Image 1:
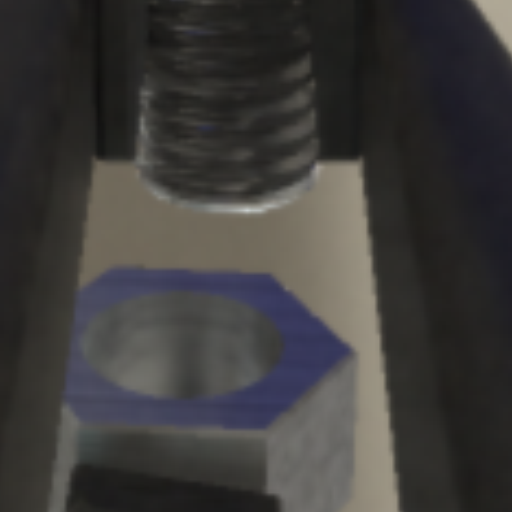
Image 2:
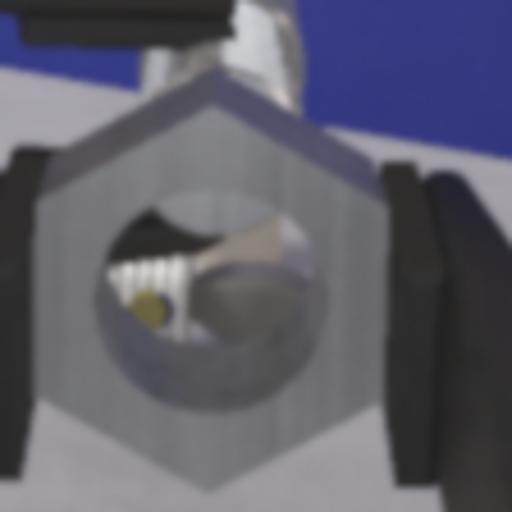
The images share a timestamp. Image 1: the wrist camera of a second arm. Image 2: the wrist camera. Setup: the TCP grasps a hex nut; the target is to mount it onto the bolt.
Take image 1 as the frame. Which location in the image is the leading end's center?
(182, 341)
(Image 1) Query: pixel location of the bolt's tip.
(228, 173)
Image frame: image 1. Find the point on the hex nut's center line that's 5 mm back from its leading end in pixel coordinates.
(180, 414)
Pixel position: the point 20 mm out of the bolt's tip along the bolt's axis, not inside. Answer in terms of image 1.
(225, 468)
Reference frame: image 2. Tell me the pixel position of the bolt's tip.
(218, 152)
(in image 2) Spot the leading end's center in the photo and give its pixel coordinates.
(211, 244)
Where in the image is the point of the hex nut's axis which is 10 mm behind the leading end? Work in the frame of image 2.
(210, 301)
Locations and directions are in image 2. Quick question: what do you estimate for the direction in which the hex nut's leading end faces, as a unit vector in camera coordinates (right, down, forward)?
[0.01, -0.14, 0.99]
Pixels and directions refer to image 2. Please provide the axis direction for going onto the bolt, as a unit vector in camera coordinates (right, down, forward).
[0.02, -0.13, 0.99]
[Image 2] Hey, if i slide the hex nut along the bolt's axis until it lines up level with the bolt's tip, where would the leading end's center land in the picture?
(214, 193)
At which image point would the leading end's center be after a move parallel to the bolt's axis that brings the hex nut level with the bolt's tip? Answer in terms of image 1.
(183, 174)
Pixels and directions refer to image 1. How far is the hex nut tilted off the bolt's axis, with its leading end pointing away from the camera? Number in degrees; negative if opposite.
-0.7
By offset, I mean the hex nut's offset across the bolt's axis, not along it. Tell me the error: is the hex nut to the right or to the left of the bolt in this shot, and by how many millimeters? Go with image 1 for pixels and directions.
To the left, 2.8 millimeters
